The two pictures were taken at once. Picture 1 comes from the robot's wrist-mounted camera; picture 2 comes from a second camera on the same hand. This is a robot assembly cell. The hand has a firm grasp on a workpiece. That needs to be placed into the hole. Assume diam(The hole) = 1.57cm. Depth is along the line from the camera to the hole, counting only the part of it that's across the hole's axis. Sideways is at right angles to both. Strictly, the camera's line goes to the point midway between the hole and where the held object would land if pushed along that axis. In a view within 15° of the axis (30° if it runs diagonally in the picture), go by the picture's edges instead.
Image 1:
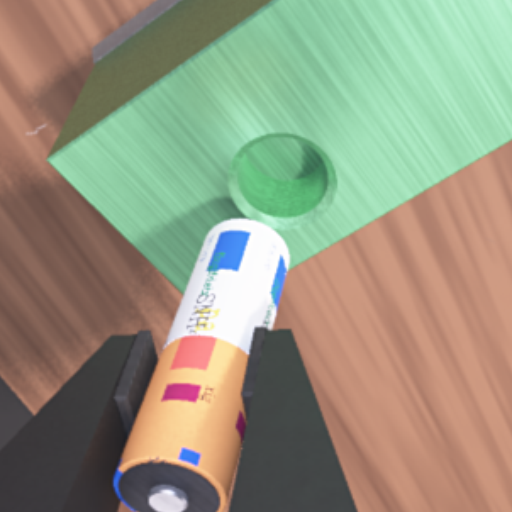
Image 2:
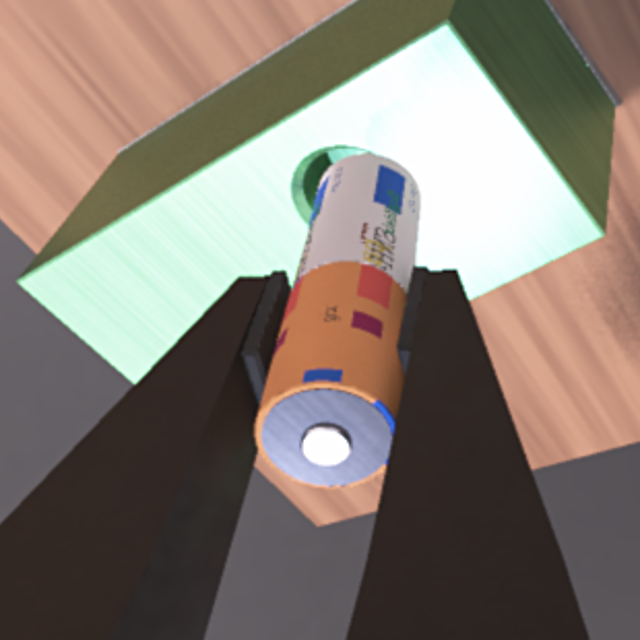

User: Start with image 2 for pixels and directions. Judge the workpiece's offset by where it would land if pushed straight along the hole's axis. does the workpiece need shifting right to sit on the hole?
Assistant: no
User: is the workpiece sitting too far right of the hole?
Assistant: yes
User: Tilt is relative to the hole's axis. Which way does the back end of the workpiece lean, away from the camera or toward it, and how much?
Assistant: Toward the camera, 7.0 degrees.
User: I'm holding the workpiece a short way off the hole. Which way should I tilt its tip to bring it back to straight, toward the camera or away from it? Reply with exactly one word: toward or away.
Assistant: toward
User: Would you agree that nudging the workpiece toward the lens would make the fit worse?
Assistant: Yes
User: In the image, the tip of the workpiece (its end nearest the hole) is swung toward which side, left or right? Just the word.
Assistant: left
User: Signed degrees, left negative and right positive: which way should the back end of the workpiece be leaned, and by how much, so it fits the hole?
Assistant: -5.5°
